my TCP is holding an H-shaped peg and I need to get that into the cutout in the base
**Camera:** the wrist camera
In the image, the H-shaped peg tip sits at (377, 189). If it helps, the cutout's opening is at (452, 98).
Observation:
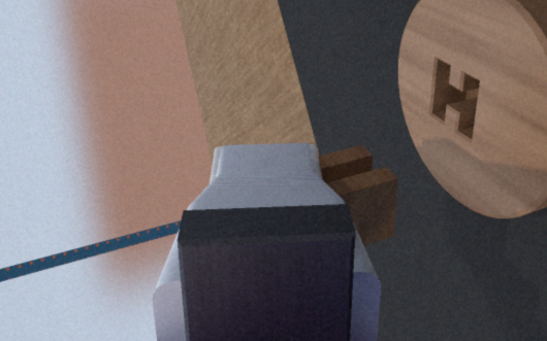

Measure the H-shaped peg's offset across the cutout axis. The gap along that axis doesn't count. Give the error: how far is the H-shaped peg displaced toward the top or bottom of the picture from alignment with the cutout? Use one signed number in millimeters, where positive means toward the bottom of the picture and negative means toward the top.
+19.3 mm
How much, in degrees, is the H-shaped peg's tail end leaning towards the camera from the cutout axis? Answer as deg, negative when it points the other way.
-1
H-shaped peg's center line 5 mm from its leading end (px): (361, 194)
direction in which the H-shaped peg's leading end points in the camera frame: [0.90, -0.16, 0.40]
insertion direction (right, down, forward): [0.90, -0.15, 0.41]
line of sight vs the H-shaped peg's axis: 63°
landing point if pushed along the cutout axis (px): (463, 164)
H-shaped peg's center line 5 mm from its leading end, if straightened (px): (361, 193)
